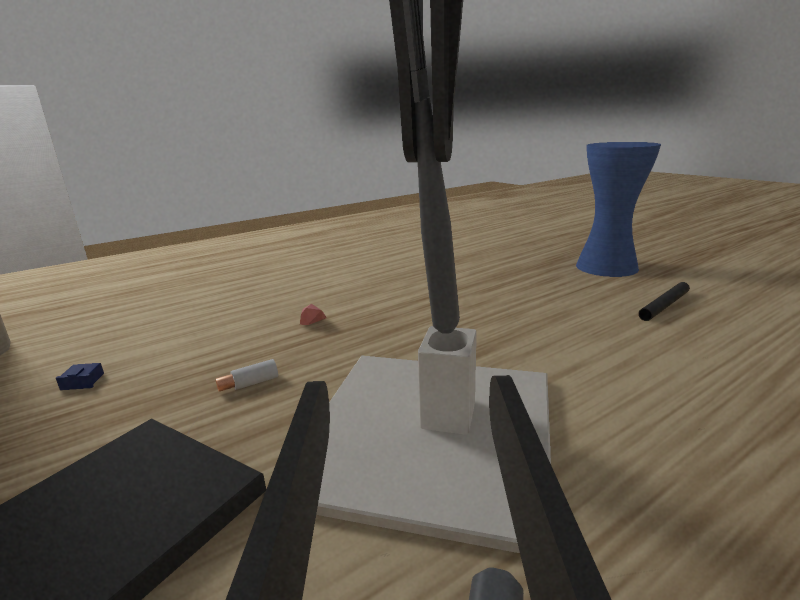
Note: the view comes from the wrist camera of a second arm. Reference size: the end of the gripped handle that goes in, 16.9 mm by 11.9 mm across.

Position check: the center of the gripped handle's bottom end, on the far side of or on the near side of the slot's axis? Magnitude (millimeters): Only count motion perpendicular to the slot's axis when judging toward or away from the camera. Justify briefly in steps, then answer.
Bottom at [447, 327], slot at [448, 340]
Gap along the axis ≈ 8.0 mm
Pushed straight in, it lands at [447, 343]
Its miss has a component of 3.2 px to the near side
Scale that way ≈ 0.96 px/mm
Offset = 3.2 / 0.96 = 3.3 mm
Answer: 3.3 mm to the near side
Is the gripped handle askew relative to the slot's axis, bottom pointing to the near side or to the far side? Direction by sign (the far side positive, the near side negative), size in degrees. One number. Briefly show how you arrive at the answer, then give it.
If it were straight, the gripped handle would be seen about 64° from end-on
It's seen about 59° from end-on
Its top leans 64 - 59 = 5° to the near side, so its bottom points to the far side
Answer: 5
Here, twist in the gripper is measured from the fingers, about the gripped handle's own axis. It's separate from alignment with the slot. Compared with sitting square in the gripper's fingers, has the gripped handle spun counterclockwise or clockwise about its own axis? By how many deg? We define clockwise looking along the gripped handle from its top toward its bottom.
1° counterclockwise
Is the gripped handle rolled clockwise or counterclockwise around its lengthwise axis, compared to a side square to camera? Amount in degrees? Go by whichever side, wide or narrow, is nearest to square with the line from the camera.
12° clockwise
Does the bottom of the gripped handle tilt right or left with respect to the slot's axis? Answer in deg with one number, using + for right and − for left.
5
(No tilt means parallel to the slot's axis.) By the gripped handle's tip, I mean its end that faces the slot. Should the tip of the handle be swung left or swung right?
It should be swung left.
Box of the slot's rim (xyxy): [428, 329, 468, 351]
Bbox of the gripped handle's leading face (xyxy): [439, 322, 455, 333]
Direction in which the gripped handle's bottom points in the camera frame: [0.14, 0.88, 0.45]
